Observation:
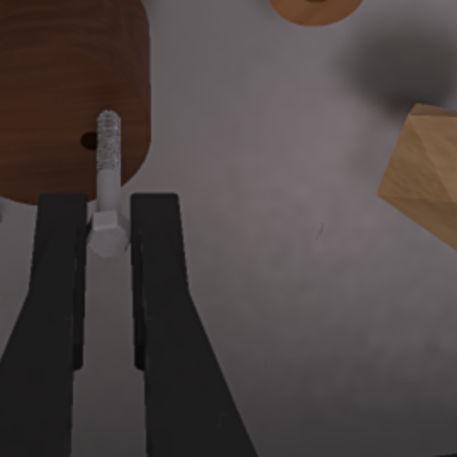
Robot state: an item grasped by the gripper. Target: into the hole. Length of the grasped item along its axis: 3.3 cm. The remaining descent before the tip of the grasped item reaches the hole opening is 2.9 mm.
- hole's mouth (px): x=92, y=141
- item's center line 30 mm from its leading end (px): x=108, y=229
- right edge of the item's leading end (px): x=119, y=119
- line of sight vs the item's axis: 41 degrees
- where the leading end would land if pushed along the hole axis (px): x=109, y=109
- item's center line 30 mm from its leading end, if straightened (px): x=102, y=236
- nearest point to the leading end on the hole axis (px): x=92, y=150
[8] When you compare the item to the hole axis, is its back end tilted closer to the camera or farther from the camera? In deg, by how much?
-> closer, 4 degrees
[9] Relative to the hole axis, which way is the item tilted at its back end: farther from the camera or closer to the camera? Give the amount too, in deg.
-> closer, 4 degrees
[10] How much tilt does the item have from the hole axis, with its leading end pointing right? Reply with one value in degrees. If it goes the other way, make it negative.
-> -2
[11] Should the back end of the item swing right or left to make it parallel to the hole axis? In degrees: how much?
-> left, 2 degrees
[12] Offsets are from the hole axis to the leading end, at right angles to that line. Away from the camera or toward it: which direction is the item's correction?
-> Away from the camera.
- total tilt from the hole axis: 4 degrees
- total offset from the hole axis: 1.1 cm
